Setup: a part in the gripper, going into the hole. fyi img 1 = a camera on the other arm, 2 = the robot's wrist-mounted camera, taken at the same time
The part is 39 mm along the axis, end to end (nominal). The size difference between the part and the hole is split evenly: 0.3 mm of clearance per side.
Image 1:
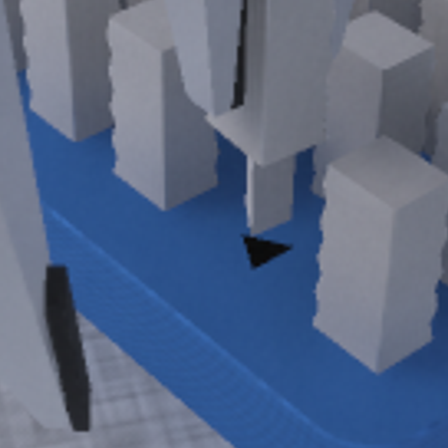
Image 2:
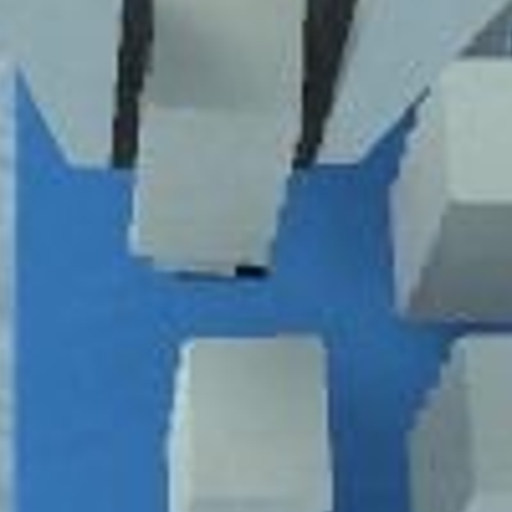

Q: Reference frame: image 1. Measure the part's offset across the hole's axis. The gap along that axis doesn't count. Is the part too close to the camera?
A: Yes.
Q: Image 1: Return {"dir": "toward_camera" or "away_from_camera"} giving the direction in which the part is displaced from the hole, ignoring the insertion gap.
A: {"dir": "toward_camera"}
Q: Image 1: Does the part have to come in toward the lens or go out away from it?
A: out
